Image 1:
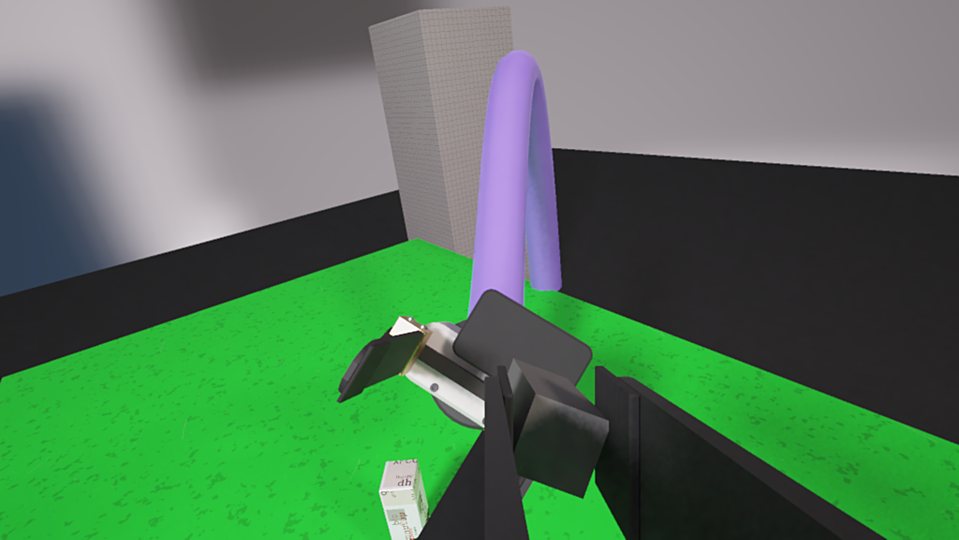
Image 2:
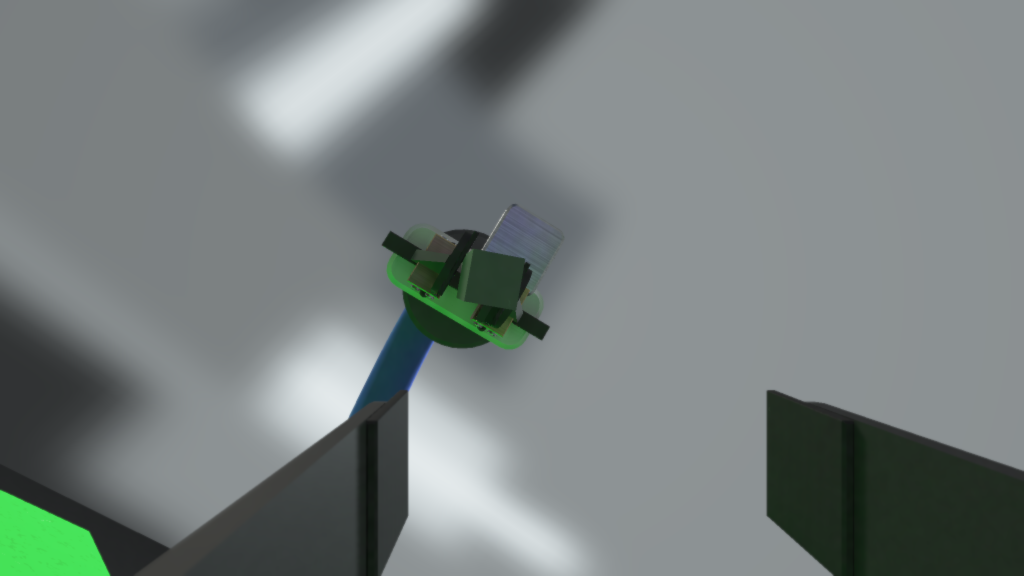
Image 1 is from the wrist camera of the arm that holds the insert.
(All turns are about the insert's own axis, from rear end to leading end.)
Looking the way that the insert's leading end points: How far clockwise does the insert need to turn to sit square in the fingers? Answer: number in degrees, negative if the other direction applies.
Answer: -21
